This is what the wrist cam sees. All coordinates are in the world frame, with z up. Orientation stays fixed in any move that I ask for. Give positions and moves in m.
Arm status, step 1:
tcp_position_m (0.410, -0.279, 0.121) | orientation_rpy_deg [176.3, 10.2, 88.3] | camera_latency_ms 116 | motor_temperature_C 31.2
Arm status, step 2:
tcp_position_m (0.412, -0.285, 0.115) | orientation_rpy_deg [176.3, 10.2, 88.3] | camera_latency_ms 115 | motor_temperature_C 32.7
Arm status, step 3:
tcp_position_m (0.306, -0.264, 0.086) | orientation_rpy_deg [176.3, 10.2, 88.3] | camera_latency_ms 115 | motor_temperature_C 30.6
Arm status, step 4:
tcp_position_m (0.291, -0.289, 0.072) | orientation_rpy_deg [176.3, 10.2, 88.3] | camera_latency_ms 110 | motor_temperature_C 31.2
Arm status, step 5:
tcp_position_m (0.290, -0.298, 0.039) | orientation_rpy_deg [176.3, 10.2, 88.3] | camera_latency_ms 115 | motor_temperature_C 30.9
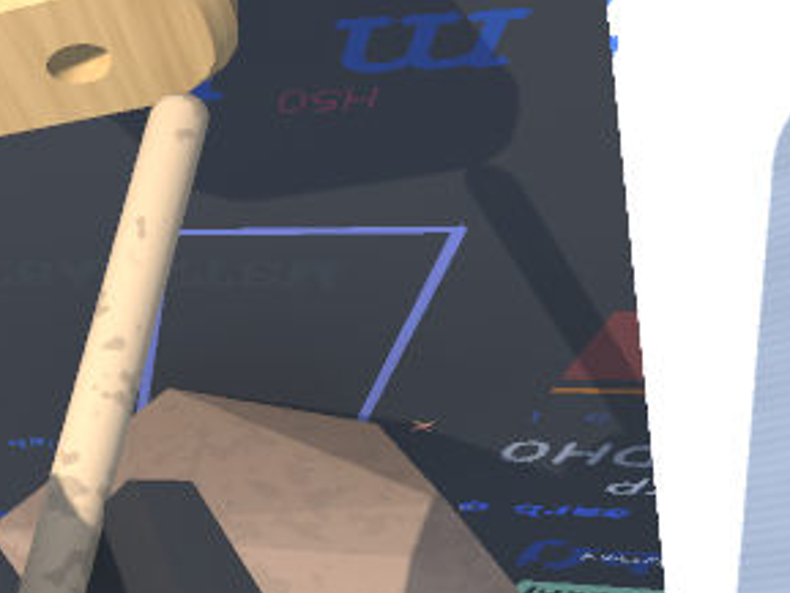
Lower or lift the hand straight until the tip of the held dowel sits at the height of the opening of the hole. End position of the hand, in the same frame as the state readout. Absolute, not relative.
(0.290, -0.298, 0.039)
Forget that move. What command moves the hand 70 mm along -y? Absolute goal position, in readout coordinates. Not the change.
(0.290, -0.368, 0.039)
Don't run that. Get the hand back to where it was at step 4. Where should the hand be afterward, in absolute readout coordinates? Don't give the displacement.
(0.291, -0.289, 0.072)
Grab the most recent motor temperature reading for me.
30.9 C
